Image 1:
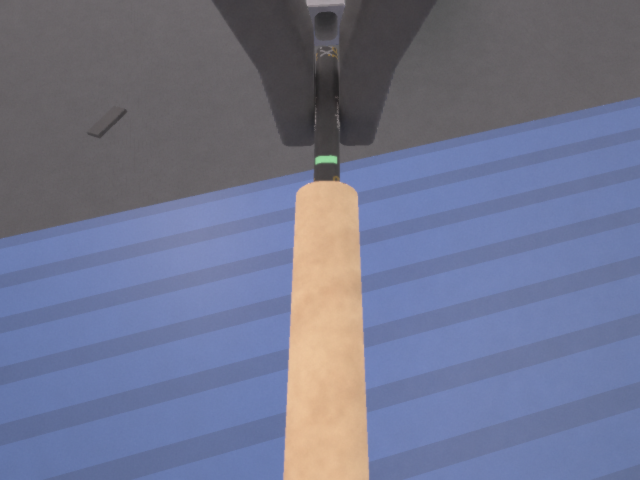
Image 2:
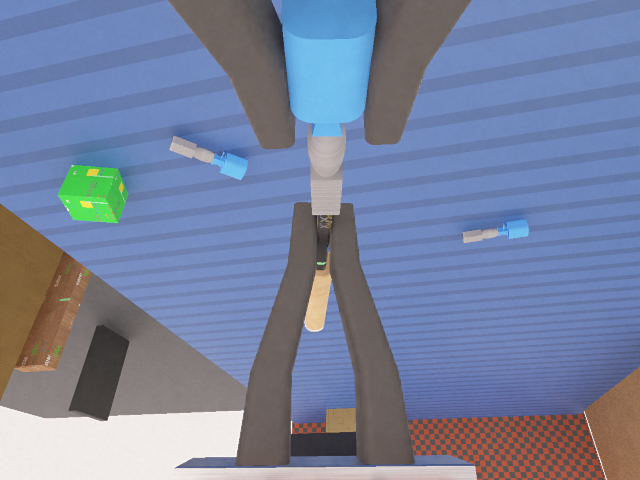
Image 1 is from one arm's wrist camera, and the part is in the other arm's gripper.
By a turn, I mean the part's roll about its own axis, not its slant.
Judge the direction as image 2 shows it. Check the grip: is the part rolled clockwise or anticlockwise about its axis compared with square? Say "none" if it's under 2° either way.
none
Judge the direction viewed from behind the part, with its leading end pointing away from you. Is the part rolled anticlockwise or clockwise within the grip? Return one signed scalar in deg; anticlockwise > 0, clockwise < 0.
0
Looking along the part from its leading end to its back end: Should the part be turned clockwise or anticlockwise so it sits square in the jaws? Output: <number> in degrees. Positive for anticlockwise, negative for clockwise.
0
